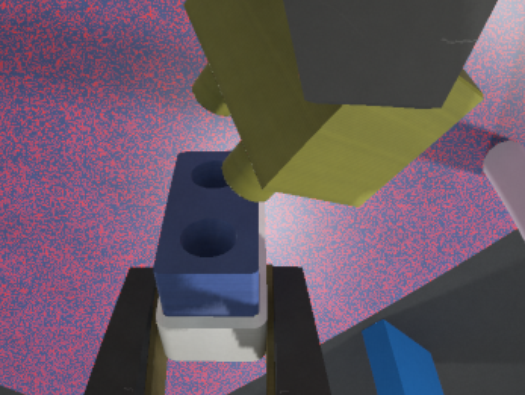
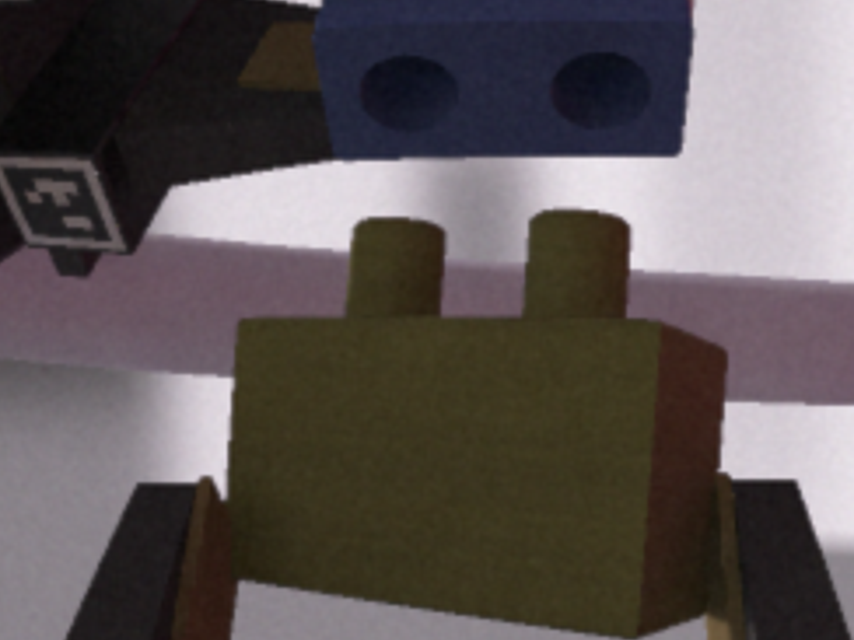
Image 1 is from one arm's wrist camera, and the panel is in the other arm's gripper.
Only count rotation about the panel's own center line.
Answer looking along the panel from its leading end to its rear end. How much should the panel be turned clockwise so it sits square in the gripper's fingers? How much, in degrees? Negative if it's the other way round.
-25

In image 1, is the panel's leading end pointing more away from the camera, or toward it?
Away
